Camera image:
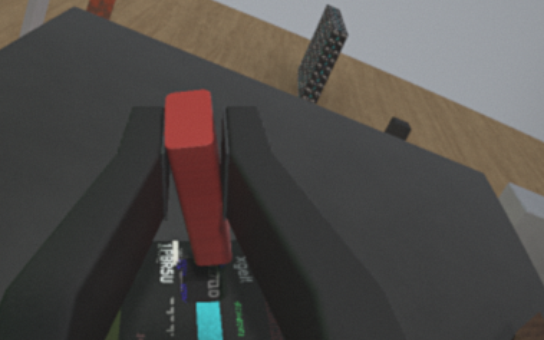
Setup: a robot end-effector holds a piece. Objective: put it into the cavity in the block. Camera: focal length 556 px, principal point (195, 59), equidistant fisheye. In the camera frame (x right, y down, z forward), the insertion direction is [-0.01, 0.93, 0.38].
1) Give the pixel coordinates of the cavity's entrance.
(201, 276)
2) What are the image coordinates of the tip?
(212, 238)
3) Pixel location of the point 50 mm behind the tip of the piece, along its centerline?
(192, 138)
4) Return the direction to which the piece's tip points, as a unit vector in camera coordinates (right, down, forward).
[0.13, 0.77, 0.62]
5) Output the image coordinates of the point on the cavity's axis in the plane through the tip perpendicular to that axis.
(201, 244)
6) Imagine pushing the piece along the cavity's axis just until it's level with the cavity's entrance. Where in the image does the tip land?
(211, 271)
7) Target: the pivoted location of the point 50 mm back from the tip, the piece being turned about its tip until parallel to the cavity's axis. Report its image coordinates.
(216, 105)
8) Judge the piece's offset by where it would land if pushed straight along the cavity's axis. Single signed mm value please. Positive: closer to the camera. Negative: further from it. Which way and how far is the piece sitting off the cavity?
-2.8
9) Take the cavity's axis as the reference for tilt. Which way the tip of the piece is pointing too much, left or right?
It points too much to the right.
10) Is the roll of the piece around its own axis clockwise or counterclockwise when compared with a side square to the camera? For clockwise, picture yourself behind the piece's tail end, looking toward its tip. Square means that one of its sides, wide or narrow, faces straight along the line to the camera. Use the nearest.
Clockwise
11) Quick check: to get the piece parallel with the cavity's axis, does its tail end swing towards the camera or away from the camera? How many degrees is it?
Away, 16.8°
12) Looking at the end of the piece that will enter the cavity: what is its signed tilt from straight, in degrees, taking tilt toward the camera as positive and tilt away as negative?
-16.8°
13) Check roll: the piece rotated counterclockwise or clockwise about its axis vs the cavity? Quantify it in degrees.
Clockwise, 1.9°
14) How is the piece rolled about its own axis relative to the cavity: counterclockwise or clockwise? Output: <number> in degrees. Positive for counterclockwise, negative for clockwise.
-1.9
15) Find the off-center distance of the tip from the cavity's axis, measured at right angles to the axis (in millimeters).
4.4 mm
